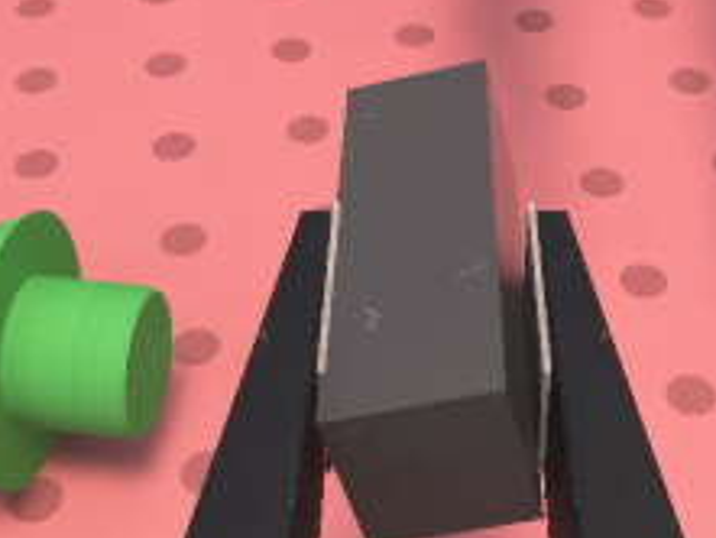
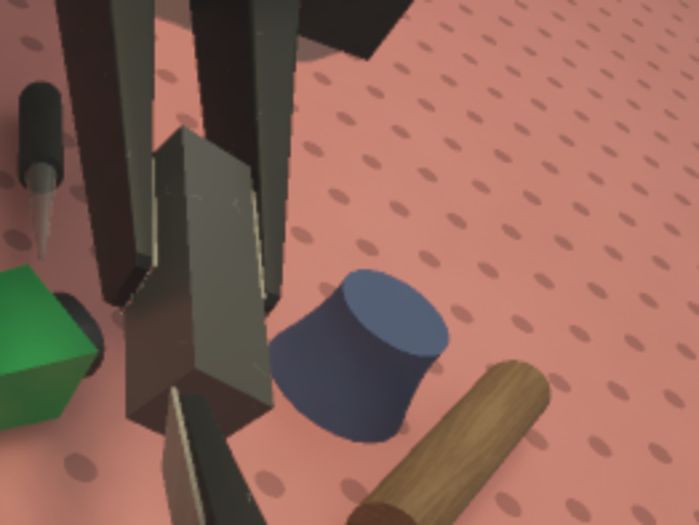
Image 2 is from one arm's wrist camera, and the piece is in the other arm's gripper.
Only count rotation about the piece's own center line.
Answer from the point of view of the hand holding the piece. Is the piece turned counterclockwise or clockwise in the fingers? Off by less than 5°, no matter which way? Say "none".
Counterclockwise
